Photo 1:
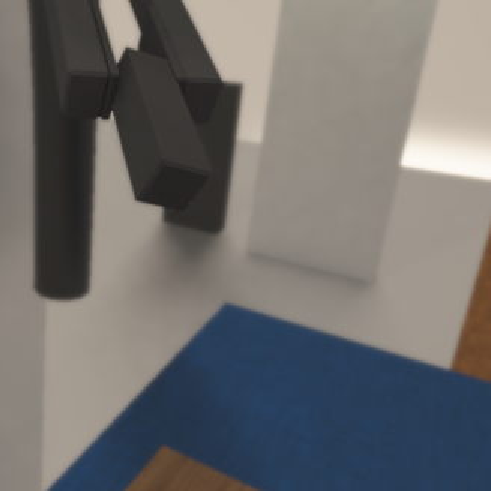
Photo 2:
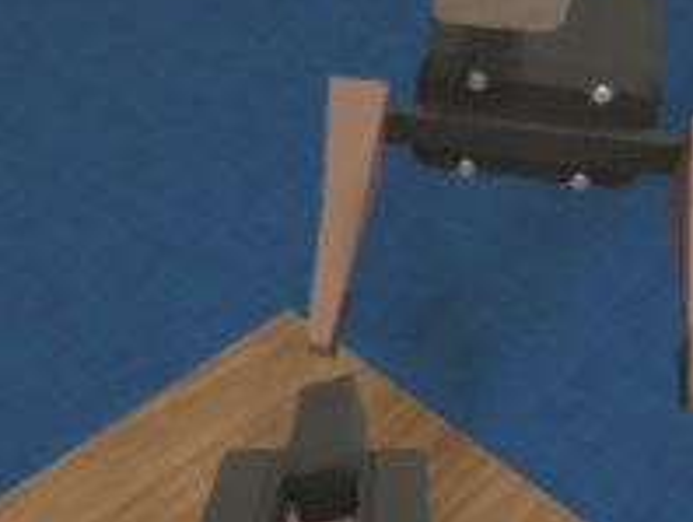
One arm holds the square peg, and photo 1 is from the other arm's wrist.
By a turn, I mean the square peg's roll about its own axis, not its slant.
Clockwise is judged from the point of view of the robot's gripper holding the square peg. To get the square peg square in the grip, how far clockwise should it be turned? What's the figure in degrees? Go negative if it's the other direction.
15

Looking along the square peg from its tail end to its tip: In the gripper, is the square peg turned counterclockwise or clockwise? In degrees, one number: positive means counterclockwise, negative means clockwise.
15

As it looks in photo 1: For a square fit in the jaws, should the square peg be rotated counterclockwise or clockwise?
Counterclockwise

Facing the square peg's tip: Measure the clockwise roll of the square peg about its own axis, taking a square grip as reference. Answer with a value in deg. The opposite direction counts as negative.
15
